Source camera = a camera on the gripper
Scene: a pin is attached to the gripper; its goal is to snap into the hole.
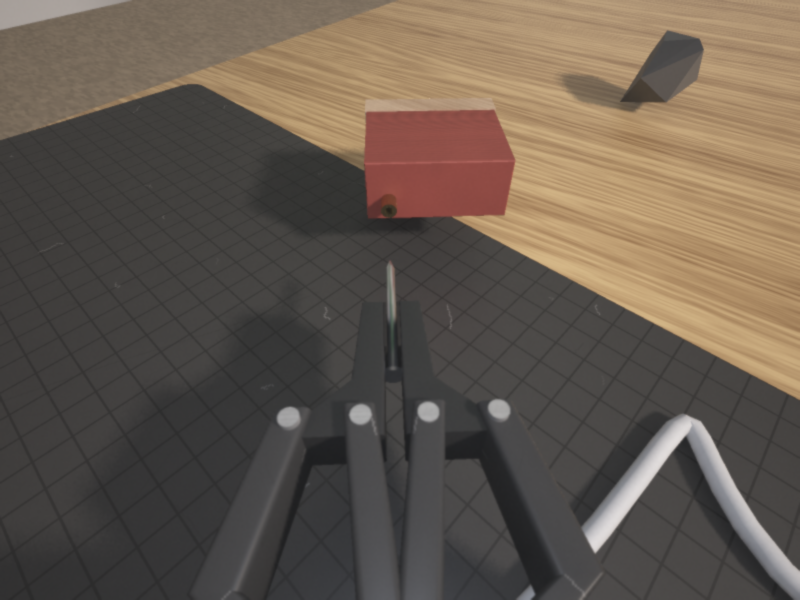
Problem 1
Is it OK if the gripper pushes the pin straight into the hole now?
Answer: Yes. It's lined up and straight, so push it straight in.
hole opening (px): (389, 211)
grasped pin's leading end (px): (389, 260)
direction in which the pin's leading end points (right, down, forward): [-0.04, -0.72, 0.69]
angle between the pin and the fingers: 0.0°
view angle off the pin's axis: 41.6°
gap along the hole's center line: 27 mm
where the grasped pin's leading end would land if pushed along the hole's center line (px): (388, 211)
